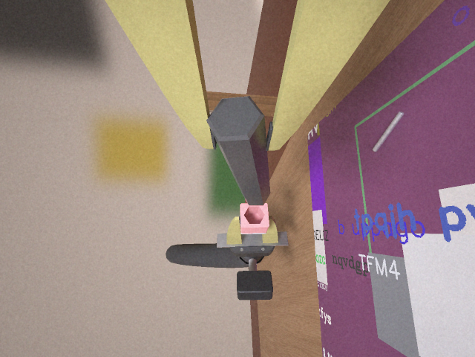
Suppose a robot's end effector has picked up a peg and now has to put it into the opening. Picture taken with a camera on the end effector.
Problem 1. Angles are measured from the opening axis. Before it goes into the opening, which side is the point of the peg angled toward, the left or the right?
It's angled toward the right.
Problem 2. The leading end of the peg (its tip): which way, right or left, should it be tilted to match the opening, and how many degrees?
Left, 7°
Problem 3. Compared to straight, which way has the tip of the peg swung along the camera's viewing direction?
Away from the camera
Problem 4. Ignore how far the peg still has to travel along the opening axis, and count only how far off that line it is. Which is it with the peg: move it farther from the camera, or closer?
Move it farther from the camera, 5.6 mm.
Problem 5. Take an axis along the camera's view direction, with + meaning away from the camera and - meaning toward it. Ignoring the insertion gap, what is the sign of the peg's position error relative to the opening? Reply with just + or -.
-
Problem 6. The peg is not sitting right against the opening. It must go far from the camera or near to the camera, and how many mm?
Far from the camera, by 5.6 mm.
